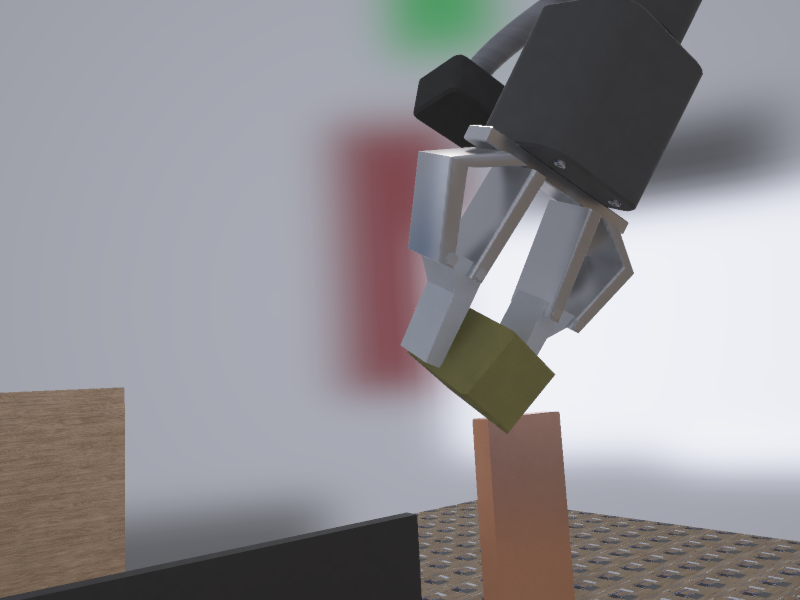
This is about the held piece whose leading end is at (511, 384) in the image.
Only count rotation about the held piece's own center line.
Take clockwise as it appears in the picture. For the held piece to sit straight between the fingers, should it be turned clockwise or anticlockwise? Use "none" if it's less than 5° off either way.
Anticlockwise
